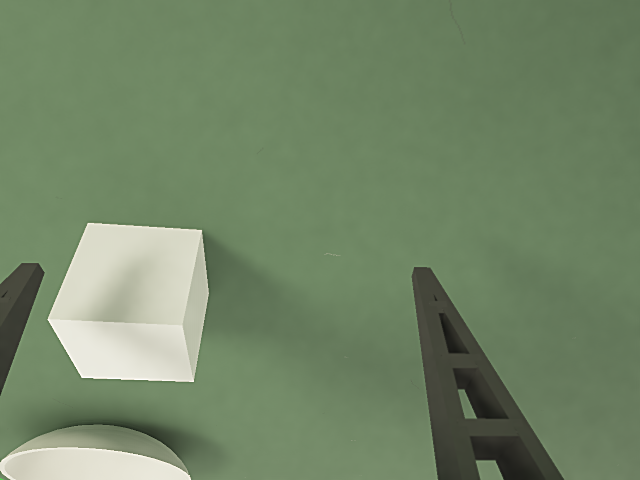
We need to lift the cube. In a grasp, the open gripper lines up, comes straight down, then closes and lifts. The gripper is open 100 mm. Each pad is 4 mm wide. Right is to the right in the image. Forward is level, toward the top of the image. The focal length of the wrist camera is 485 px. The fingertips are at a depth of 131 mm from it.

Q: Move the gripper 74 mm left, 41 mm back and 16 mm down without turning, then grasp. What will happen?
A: A finger hits the cube on the way in.

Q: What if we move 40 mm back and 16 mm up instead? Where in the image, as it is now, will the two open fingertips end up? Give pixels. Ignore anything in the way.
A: [78, 390] and [401, 391]

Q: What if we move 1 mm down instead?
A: [43, 264] and [412, 268]

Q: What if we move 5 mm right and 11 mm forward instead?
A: [42, 239] and [439, 244]
